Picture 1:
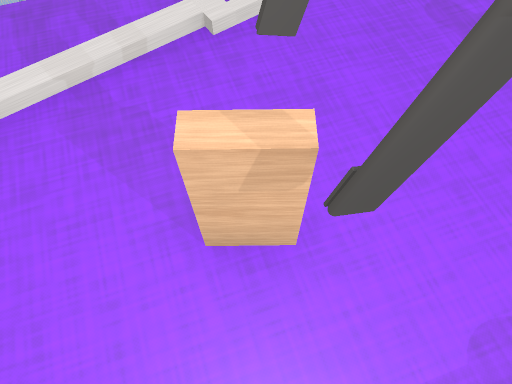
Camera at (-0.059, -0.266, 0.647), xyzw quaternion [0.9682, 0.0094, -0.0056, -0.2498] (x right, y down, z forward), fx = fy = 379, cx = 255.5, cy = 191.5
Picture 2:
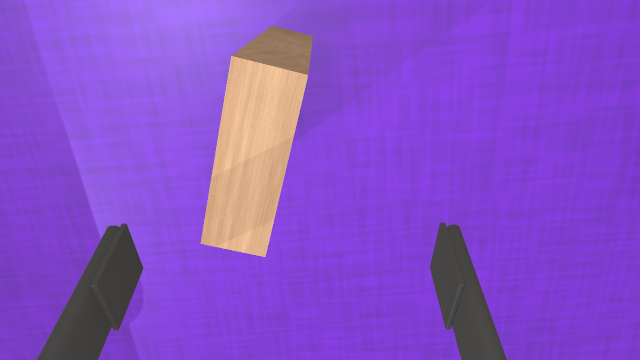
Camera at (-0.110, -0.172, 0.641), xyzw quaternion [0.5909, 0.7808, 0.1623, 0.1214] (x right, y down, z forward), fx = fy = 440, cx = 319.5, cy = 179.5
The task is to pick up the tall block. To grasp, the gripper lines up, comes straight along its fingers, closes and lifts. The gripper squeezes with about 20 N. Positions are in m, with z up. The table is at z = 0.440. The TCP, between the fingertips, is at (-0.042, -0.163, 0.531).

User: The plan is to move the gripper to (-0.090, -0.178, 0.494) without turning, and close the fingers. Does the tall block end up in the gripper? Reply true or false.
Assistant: true

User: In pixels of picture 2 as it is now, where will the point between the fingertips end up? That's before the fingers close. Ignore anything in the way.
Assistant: (282, 49)

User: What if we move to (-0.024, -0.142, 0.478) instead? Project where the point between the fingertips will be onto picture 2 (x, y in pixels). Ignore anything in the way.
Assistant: (332, 224)

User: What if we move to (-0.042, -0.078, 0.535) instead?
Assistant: (552, 316)

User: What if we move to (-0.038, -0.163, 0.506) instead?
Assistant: (287, 215)

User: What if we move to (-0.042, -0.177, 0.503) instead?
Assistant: (251, 193)
